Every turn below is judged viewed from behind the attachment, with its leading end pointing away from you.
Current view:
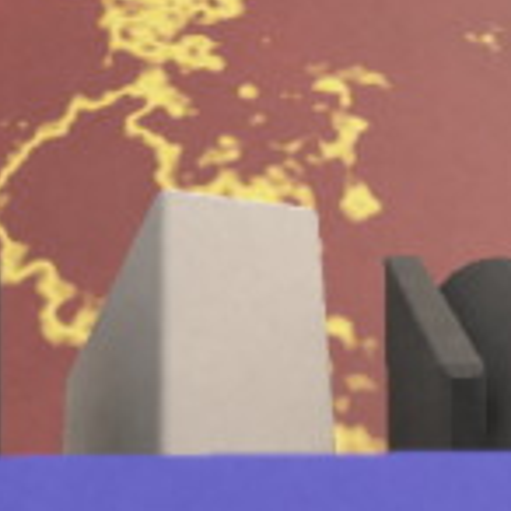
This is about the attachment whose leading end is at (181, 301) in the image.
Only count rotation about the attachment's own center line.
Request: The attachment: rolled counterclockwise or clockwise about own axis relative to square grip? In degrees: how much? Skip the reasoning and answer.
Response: clockwise, 15°
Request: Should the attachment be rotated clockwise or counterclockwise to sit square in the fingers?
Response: counterclockwise
